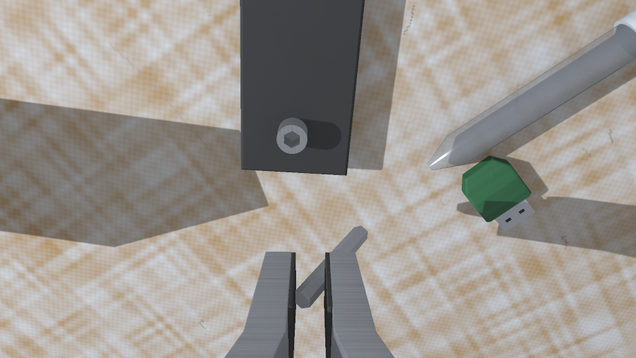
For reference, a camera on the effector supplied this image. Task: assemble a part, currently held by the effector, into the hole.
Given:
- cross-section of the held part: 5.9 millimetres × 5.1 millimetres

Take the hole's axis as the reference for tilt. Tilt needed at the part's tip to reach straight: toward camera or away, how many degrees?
Toward, 3°

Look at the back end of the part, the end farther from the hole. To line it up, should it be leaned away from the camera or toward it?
Away

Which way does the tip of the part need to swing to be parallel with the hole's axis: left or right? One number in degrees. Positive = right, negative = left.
-29

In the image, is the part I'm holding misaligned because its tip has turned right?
Yes

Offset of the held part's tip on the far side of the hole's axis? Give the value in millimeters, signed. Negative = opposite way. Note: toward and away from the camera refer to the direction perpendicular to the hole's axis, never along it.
31.0

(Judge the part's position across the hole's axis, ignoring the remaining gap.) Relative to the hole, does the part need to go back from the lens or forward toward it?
Forward toward the lens, 31.0 mm.

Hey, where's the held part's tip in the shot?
(361, 232)

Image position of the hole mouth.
(291, 139)

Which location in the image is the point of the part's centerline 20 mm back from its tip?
(335, 261)

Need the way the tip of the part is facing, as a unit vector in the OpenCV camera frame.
[0.47, -0.36, 0.81]

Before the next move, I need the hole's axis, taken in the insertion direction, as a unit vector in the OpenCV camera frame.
[-0.01, -0.42, 0.91]

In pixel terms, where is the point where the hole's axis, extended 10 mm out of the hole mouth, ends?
(290, 150)

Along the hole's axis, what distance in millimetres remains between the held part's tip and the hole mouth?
12.0 mm

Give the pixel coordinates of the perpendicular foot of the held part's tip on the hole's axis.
(290, 152)

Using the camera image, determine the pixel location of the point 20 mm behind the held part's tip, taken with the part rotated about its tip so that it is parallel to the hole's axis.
(367, 267)
